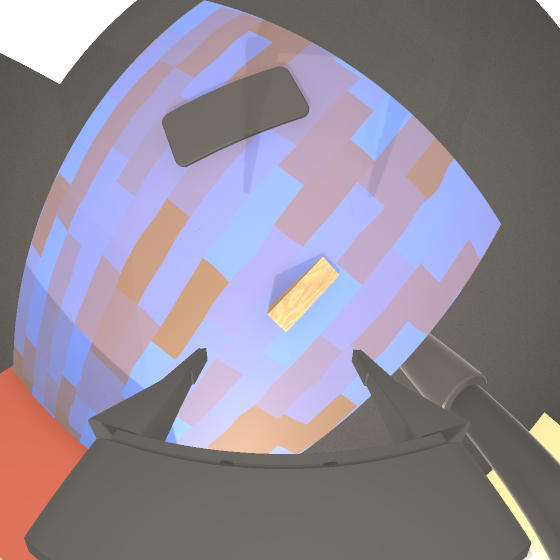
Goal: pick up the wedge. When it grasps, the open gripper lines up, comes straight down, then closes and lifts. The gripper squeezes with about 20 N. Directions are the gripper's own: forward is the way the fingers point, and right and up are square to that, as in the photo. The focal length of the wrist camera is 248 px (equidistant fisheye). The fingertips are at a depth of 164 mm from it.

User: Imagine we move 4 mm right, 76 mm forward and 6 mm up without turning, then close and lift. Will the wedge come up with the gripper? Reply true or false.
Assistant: true

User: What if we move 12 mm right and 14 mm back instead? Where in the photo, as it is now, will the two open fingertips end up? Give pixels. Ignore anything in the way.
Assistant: [219, 364] and [374, 363]

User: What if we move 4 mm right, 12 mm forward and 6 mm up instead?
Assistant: [215, 339] and [353, 340]

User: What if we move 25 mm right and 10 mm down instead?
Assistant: [242, 367] and [382, 364]

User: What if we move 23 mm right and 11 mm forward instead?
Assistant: [241, 348] and [376, 346]
